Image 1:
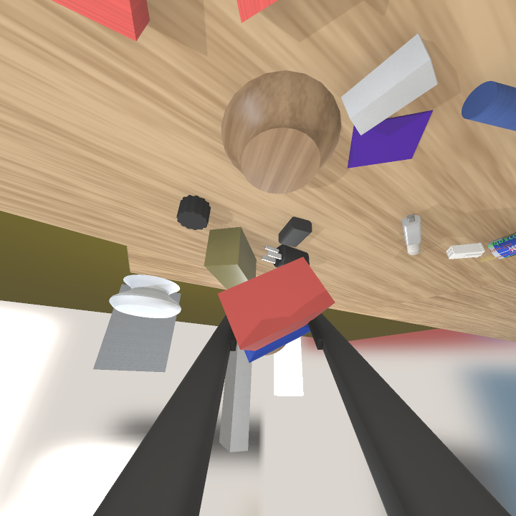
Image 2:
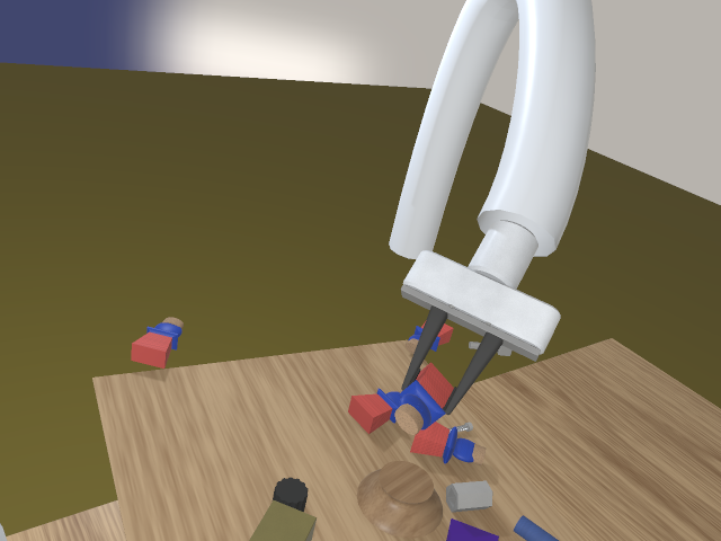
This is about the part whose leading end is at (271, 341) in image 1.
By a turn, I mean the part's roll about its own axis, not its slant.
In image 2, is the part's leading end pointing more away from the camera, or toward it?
toward
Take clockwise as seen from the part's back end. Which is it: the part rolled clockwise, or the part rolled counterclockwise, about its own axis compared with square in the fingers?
counterclockwise
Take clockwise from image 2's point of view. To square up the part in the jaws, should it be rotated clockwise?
no
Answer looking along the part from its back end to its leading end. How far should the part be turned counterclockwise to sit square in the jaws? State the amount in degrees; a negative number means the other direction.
-25
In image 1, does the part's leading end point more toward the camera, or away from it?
away
